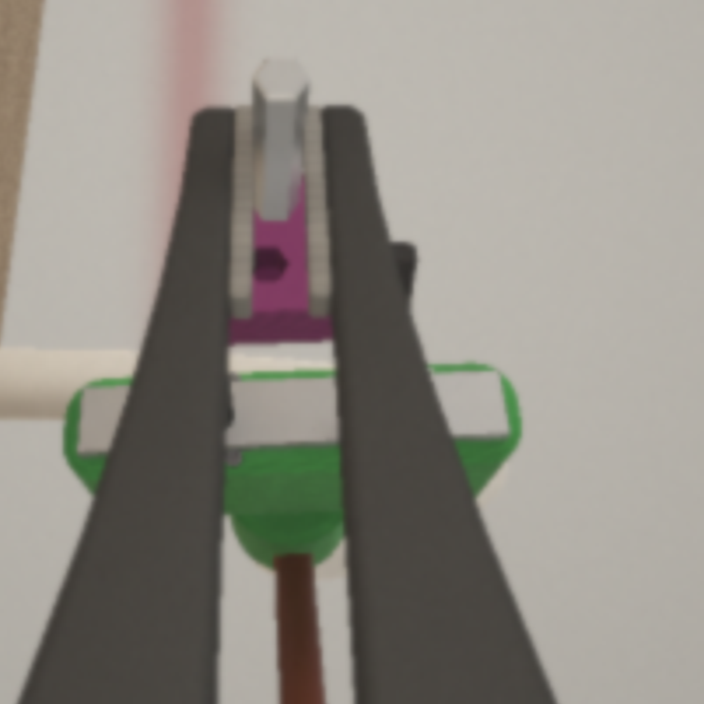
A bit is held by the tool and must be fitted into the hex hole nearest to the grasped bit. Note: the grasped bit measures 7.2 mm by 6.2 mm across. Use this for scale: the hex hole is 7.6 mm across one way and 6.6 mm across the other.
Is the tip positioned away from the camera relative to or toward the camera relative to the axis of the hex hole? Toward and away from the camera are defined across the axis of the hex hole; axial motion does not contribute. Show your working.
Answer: Tip at x=274, y=203, hex hole at x=267, y=264
Gap along the axis ≈ 26.7 mm
Pushed straight in, it lands at x=275, y=278
Its miss has a component of 14.5 px toward the camera
Scale that way ≈ 5.23 px/mm
Offset = 14.5 / 5.23 = 2.8 mm
Final answer: toward
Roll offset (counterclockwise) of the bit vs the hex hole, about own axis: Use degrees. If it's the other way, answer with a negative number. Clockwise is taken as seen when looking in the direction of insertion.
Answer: -2
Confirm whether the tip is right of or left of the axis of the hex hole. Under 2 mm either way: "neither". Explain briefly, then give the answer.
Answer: Tip at x=274, y=203, hex hole at x=267, y=264
Gap along the axis ≈ 26.7 mm
Pushed straight in, it lands at x=275, y=278
Its miss has a component of 7.5 px right
Scale that way ≈ 5.72 px/mm
Offset = 7.5 / 5.72 = 1.3 mm
Final answer: neither
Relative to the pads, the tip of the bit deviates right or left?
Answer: left
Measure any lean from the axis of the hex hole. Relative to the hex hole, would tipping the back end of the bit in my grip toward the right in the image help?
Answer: No
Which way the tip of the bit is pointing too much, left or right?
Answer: It points too much to the left.
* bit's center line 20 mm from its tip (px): x=278, y=131
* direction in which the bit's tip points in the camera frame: [-0.03, 0.54, 0.84]
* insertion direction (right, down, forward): [0.00, 0.55, 0.84]
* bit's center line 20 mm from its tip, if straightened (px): x=274, y=129
